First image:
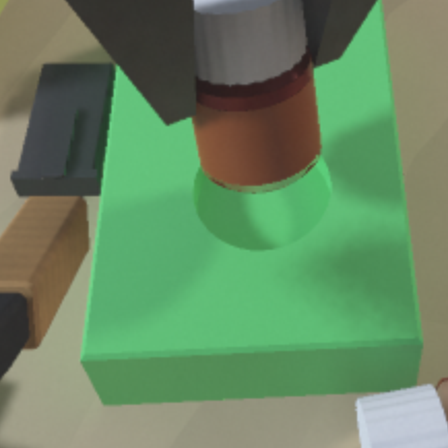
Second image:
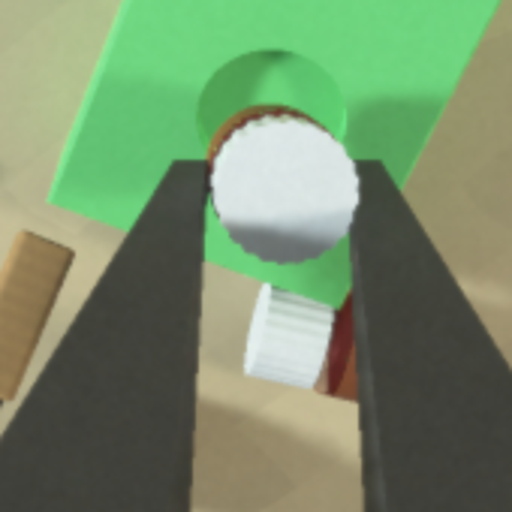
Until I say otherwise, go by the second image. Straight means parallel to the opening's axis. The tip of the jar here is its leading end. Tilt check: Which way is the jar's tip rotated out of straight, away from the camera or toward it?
The tip is rotated 20° away from the camera.
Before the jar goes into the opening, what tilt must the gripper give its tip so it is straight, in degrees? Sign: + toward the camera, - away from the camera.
+20°
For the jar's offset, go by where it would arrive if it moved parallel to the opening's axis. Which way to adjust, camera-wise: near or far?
Near.
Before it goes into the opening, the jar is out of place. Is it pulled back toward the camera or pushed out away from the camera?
Pushed out
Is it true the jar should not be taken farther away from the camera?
Yes
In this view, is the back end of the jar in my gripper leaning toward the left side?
No
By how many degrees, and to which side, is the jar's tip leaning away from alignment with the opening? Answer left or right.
4 degrees, left
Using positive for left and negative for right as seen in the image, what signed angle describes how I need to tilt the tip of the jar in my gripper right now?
-4°
